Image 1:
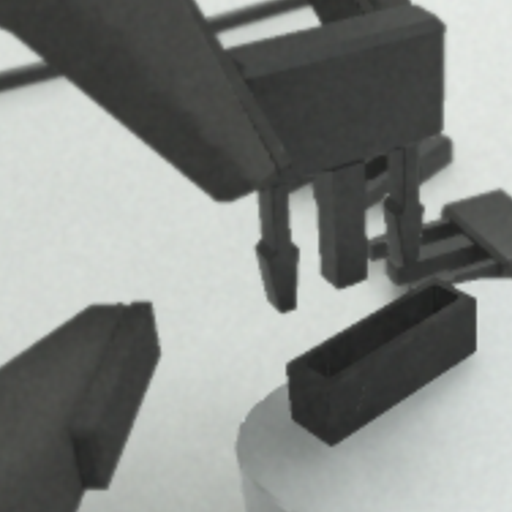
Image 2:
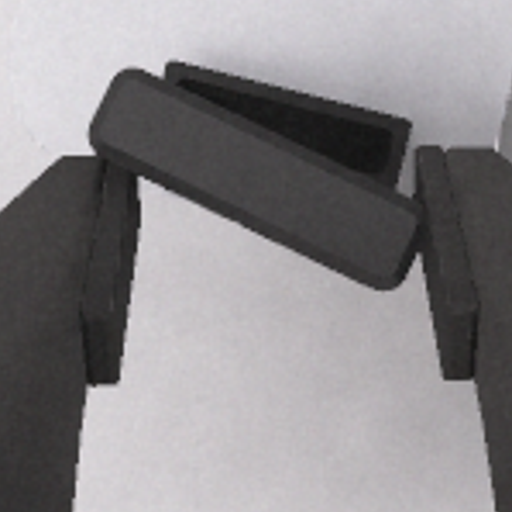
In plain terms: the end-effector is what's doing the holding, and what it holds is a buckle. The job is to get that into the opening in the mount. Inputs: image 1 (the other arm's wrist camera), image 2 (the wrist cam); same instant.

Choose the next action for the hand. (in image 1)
Roll the buckle 11° counterclockwise, as seen from its rear end. Move the buckle 4.5 mm right and 5.4 mm closer to the camera. Then guide it straight in.
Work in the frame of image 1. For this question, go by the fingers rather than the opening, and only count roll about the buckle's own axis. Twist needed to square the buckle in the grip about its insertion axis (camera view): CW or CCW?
CCW
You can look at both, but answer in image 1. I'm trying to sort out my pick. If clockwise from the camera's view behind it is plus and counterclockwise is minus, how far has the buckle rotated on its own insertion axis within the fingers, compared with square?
27°
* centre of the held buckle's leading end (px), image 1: (344, 280)
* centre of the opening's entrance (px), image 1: (384, 328)
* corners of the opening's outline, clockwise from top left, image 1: (300, 361), (434, 282), (461, 297), (327, 379)
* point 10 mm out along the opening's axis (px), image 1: (380, 257)
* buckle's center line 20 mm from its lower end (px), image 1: (338, 132)
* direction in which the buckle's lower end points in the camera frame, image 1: [-0.01, 0.82, 0.57]
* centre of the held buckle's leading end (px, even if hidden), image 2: (260, 195)
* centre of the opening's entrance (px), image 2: (280, 126)
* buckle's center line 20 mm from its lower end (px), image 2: (258, 185)
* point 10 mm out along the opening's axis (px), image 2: (280, 120)
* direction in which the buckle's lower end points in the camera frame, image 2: [0.03, 0.09, 1.00]
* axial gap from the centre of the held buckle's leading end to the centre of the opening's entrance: 3.6 mm
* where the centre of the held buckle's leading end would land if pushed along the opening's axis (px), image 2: (260, 195)
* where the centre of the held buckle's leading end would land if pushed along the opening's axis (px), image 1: (346, 304)
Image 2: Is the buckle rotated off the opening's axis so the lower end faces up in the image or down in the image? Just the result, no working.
down
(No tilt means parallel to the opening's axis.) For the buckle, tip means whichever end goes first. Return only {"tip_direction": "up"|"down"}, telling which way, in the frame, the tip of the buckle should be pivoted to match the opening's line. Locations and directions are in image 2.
{"tip_direction": "up"}
